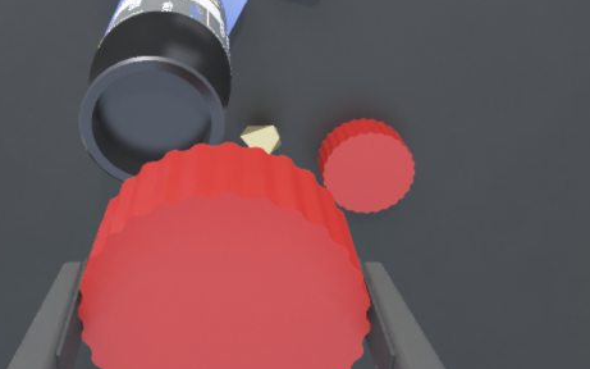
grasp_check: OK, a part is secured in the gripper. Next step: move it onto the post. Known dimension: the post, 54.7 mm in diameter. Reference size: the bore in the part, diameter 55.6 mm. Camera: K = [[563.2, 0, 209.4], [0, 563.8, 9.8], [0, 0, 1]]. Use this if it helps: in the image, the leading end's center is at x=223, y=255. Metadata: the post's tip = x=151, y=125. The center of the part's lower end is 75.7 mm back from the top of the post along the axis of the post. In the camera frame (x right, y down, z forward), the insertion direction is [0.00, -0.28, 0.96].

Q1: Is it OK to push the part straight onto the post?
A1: No. Move the part 24 mm to the left and 8 mm away from the viewer. Then guide it straight on.
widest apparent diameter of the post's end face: 141 px
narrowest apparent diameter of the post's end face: 126 px
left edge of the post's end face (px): x=81, y=120
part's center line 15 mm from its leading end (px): x=223, y=304
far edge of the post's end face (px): x=147, y=187
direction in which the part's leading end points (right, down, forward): [0.03, -0.28, 0.96]
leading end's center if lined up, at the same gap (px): x=120, y=275
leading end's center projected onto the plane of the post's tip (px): x=218, y=112
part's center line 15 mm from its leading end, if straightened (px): x=225, y=304
